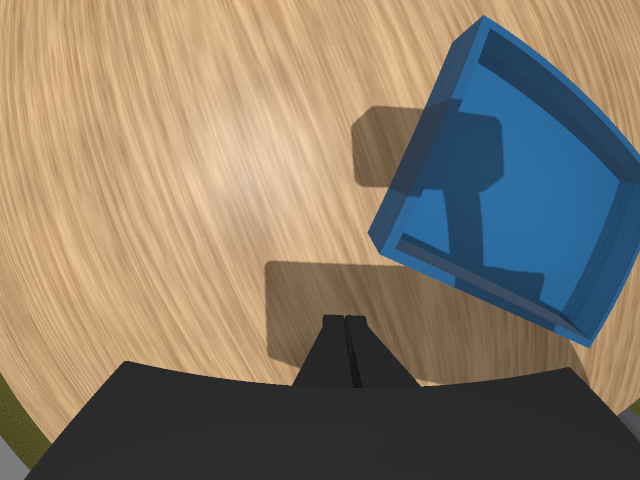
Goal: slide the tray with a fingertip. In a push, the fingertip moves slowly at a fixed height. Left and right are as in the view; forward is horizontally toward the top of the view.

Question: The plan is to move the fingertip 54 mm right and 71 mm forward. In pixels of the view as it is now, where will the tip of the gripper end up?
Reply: (482, 159)

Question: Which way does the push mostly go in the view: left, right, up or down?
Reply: up

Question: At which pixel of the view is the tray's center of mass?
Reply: (538, 202)

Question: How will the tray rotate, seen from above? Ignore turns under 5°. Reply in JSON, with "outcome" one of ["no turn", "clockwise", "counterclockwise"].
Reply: {"outcome": "clockwise"}

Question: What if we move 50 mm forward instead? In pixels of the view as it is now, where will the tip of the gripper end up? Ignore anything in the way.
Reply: (346, 208)

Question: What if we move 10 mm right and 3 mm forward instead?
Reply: (367, 322)
